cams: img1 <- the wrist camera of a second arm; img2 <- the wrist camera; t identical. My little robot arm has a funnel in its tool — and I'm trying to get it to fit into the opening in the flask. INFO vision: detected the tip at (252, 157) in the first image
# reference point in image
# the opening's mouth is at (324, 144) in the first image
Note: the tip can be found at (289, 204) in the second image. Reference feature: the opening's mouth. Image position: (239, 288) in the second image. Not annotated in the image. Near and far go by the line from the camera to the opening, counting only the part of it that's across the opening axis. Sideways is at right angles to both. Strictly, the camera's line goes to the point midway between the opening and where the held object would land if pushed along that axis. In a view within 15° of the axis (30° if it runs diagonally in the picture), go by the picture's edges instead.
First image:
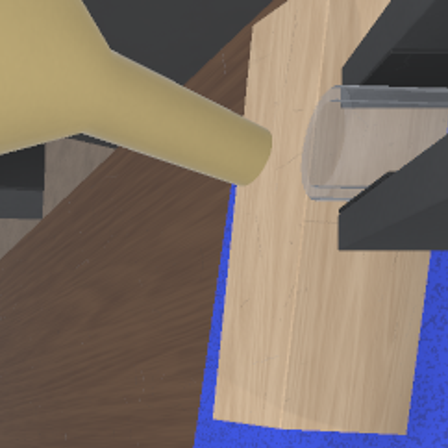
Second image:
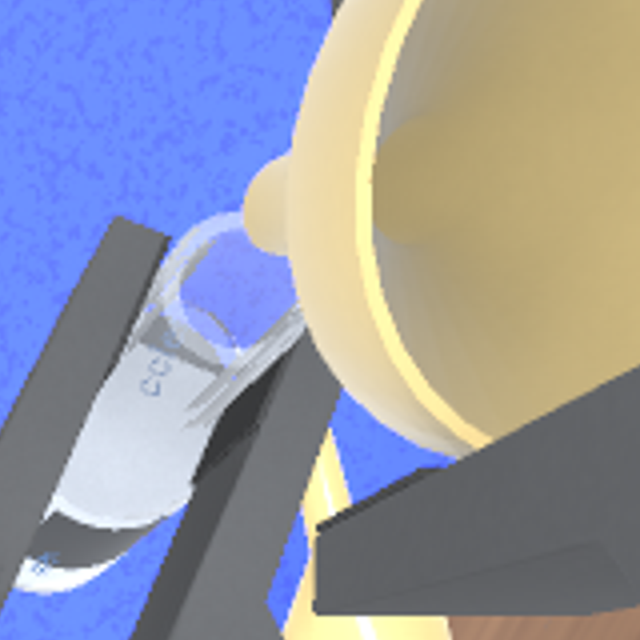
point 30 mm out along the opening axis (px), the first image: (118, 139)
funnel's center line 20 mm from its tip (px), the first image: (138, 110)
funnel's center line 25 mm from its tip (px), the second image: (415, 181)
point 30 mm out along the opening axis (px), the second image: (382, 124)
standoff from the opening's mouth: 9.2 mm
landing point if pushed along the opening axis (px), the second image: (251, 249)
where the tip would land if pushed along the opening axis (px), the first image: (312, 159)

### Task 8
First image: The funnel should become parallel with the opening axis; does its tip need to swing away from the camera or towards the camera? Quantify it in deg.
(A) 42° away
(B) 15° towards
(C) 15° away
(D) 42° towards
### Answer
B

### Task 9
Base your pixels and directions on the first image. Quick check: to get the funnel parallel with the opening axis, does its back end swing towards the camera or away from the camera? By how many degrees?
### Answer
15° away

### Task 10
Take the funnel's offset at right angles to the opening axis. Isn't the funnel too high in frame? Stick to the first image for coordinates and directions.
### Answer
No

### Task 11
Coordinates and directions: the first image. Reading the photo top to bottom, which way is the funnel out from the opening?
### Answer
Toward the bottom

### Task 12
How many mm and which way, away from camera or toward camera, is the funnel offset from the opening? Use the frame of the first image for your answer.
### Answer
3.3 mm away from the camera.

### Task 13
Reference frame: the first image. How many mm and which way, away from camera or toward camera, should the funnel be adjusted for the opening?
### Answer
3.3 mm toward the camera.

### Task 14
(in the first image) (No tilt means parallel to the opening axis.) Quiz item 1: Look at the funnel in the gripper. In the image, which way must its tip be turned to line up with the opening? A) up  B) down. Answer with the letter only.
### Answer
A

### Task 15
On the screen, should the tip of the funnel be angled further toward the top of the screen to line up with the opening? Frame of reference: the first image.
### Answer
Yes
